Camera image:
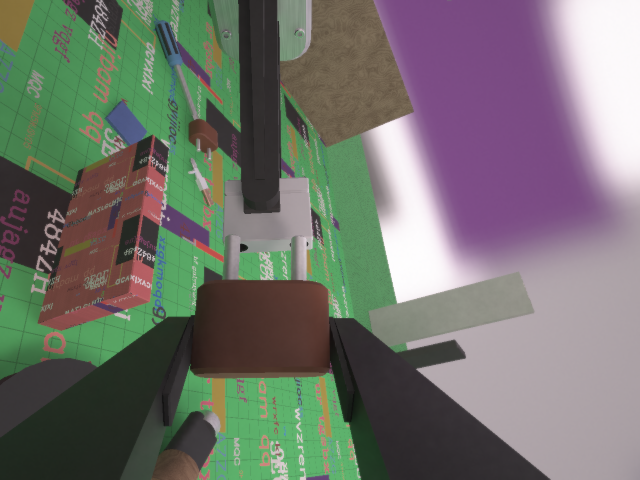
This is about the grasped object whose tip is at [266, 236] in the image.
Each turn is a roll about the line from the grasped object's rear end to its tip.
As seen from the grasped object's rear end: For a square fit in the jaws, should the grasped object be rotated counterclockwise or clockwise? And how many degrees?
clockwise, 3°
